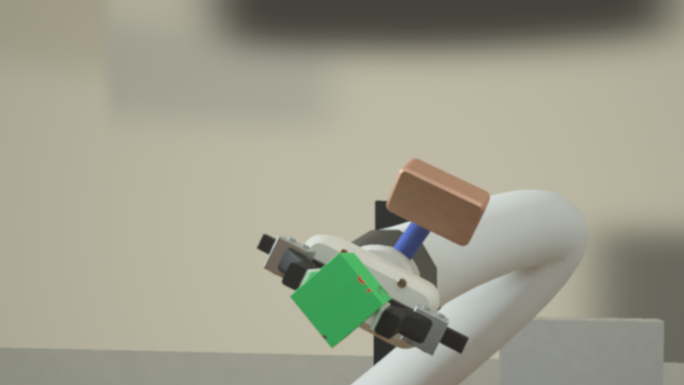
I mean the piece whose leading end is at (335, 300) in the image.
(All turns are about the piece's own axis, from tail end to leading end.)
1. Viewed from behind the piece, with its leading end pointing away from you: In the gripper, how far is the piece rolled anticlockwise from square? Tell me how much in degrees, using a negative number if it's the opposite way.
23
